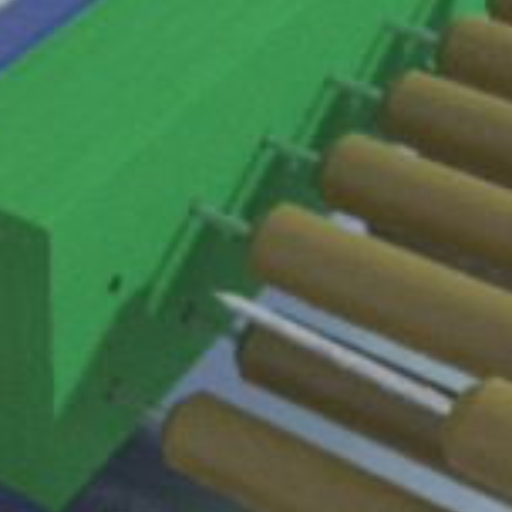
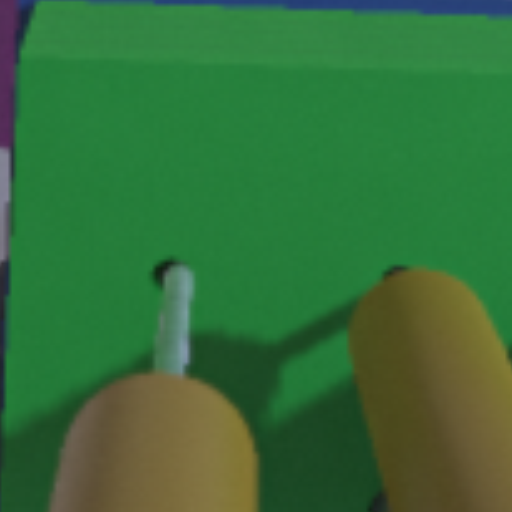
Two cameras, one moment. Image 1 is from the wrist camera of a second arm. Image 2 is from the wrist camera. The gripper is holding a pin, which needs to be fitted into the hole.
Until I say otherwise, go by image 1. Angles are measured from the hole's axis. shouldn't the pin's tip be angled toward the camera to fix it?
yes

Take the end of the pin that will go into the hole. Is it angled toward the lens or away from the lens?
Away from the lens

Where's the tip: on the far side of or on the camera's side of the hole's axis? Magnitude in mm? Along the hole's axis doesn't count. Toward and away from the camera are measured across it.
3.7 mm to the camera's side

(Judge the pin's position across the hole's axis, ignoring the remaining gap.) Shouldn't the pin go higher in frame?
No

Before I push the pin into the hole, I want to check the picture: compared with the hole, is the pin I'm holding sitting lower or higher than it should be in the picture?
higher

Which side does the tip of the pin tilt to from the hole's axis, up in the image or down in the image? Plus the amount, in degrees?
2° up

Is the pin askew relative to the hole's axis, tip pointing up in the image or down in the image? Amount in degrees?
2° up
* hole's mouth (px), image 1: (114, 286)
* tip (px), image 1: (213, 292)
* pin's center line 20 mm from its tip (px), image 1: (375, 373)
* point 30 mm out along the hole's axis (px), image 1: (348, 394)
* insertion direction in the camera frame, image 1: [-0.81, -0.39, 0.45]
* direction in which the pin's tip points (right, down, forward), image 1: [-0.78, -0.41, 0.47]
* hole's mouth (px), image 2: (171, 278)
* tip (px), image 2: (179, 265)
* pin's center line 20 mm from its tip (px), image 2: (167, 382)
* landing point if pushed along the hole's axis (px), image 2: (177, 207)
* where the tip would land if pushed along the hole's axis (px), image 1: (116, 249)

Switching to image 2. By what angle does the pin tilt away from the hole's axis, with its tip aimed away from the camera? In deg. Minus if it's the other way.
0
